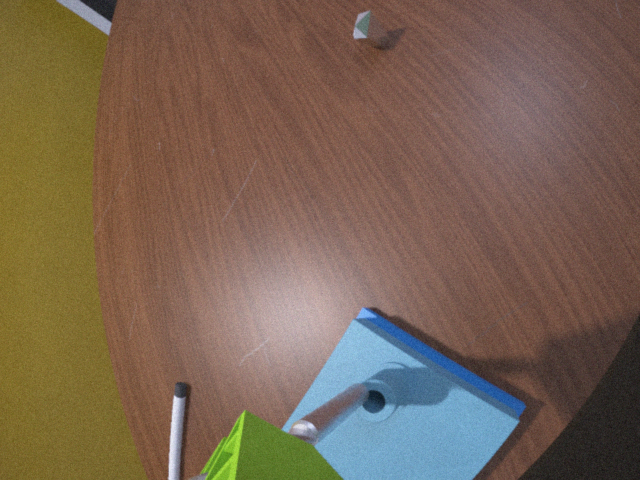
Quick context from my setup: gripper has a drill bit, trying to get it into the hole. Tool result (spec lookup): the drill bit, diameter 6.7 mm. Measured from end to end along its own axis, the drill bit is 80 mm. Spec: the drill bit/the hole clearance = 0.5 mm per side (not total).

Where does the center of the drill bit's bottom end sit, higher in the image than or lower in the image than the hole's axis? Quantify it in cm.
0.31 cm higher
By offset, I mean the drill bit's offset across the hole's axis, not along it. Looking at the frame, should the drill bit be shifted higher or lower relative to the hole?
Lower
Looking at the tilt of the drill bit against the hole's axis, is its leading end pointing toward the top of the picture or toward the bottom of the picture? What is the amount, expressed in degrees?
2.0 deg up
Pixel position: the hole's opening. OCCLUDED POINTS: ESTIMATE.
(373, 401)
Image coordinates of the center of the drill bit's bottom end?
(358, 392)
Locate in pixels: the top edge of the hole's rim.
(373, 389)
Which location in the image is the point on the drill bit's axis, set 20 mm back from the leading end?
(333, 413)
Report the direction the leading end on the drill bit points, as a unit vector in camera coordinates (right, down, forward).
[0.42, 0.20, 0.89]
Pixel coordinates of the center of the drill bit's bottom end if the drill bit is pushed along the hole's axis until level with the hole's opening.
(361, 391)
